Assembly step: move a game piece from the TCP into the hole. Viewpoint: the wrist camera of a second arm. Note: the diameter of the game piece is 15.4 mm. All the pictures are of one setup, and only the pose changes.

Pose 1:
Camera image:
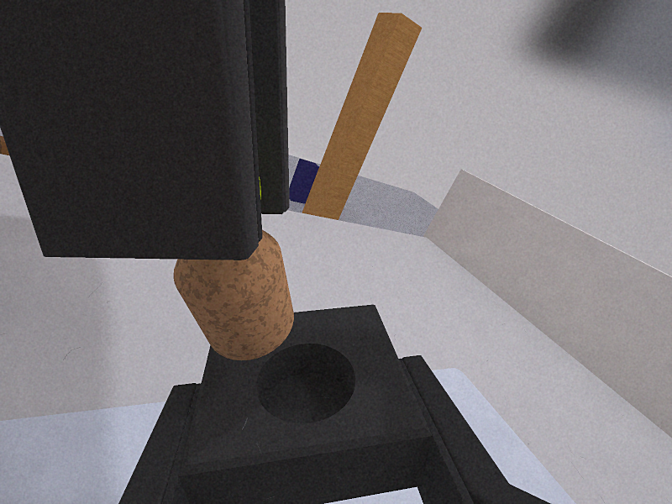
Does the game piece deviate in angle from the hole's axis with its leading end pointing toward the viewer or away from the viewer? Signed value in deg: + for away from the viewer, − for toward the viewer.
17.4

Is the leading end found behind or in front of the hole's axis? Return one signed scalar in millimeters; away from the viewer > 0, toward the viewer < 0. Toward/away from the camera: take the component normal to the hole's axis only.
2.8
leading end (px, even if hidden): (251, 321)

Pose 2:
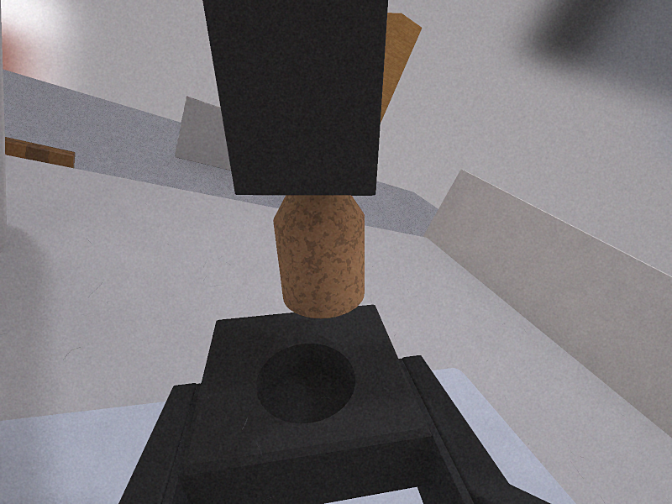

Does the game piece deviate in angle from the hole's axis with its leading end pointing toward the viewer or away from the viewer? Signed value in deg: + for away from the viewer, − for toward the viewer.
-1.5

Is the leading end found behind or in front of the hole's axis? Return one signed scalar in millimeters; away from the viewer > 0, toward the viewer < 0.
5.7
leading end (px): (323, 295)

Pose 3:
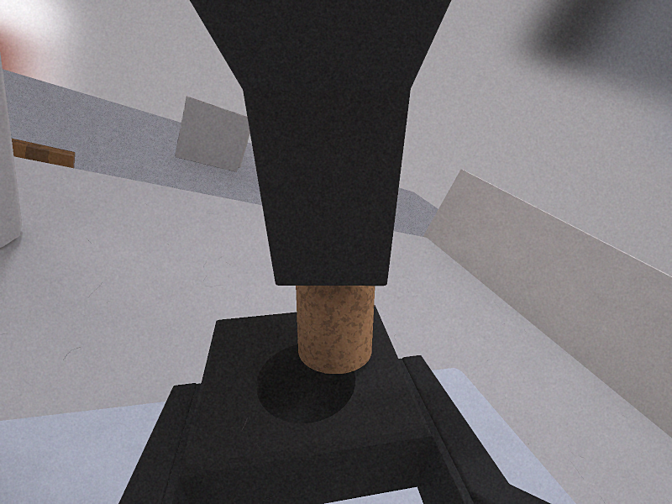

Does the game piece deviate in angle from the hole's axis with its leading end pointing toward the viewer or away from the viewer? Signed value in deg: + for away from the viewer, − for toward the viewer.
-7.3

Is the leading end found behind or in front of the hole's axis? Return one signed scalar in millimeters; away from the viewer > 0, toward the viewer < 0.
6.0
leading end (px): (334, 350)

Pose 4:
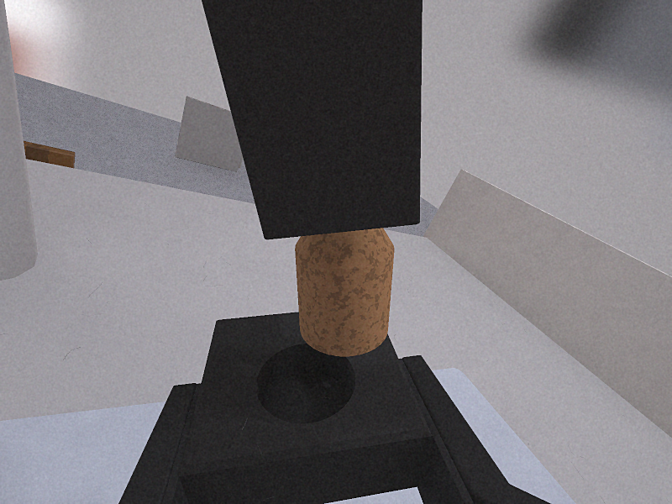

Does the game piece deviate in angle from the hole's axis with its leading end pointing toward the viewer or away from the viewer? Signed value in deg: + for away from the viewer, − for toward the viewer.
-2.3

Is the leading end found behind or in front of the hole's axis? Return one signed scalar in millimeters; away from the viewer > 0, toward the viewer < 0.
-0.8
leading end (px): (343, 327)

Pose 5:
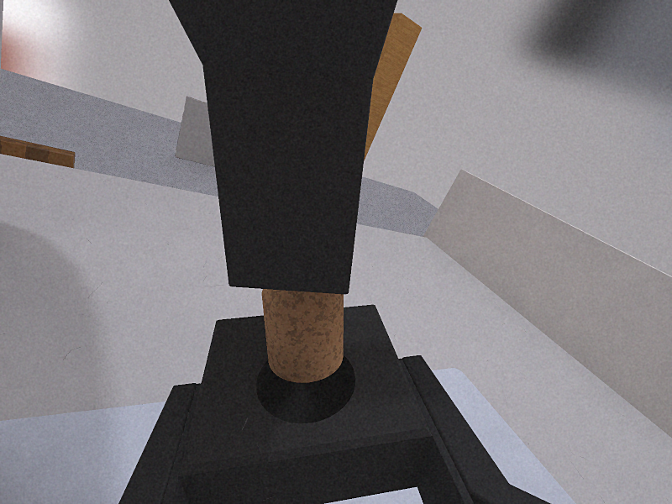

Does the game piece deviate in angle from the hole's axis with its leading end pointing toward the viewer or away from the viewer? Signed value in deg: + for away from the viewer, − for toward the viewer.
-5.0

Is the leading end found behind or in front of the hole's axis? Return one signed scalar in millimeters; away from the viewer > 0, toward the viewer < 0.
4.9
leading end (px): (306, 357)

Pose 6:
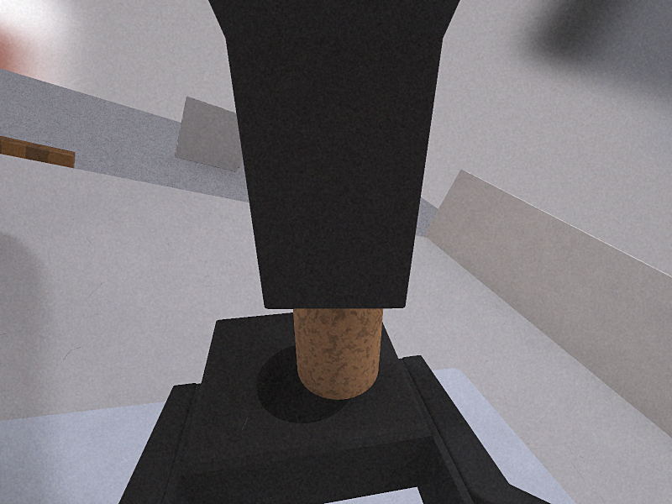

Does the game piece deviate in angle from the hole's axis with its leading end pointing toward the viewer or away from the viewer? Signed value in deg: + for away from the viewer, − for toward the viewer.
0.0
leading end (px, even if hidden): (337, 367)

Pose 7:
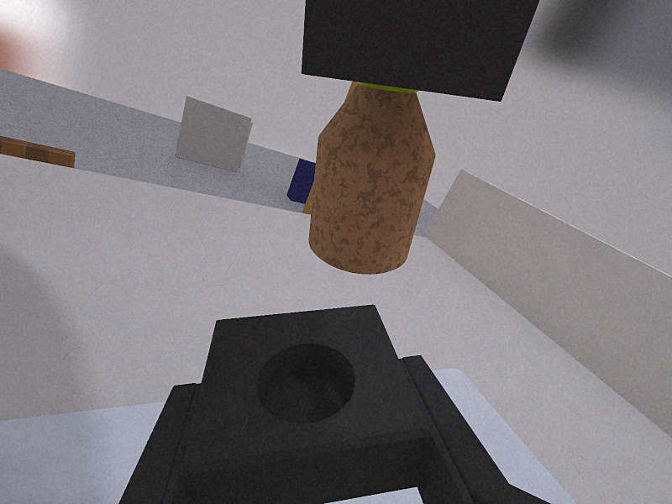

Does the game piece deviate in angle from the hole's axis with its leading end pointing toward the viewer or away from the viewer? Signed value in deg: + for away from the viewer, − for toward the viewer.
4.1

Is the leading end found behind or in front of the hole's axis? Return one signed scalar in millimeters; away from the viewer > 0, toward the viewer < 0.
-0.3
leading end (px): (357, 247)

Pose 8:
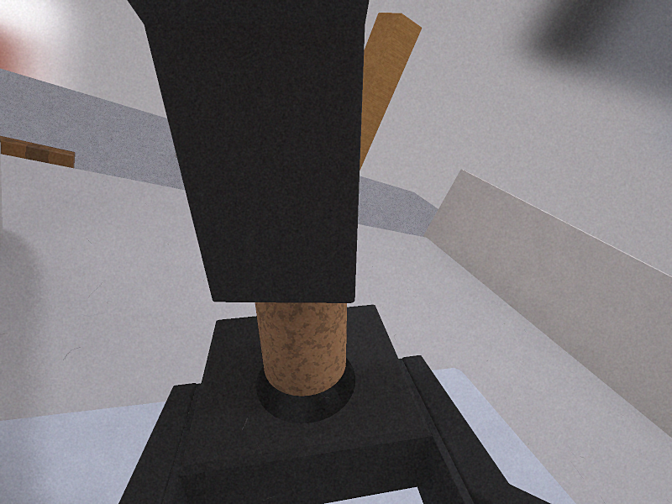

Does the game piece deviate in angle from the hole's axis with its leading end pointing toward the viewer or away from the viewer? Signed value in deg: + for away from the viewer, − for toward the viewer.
0.0

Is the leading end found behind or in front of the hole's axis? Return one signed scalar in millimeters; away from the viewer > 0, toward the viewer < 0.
0.0
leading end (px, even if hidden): (305, 363)
